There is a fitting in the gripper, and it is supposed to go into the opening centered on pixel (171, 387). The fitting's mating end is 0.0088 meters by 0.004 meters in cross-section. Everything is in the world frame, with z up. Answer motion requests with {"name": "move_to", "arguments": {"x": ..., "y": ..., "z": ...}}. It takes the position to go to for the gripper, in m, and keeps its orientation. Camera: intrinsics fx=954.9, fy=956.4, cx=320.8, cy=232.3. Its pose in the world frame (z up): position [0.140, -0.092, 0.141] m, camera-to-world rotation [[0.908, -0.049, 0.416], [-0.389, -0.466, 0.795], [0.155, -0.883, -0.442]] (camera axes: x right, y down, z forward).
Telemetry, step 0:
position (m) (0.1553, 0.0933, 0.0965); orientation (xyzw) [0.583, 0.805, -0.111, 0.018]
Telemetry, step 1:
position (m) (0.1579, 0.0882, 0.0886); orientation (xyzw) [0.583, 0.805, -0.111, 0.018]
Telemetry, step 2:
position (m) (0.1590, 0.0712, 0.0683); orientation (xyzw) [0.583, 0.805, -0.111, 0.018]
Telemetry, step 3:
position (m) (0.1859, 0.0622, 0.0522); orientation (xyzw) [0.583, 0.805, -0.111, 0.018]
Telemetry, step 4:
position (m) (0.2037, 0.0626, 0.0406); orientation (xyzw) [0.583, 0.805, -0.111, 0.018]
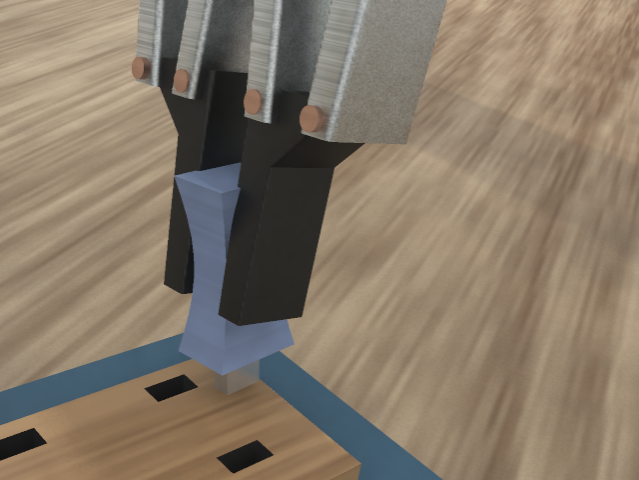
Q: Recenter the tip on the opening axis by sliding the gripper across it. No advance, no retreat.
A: {"name": "move_to", "arguments": {"x": 0.1902, "y": 0.0649, "z": 0.0406}}
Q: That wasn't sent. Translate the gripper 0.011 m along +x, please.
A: {"name": "move_to", "arguments": {"x": 0.2147, "y": 0.0626, "z": 0.0406}}
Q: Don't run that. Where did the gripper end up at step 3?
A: (0.1859, 0.0622, 0.0522)
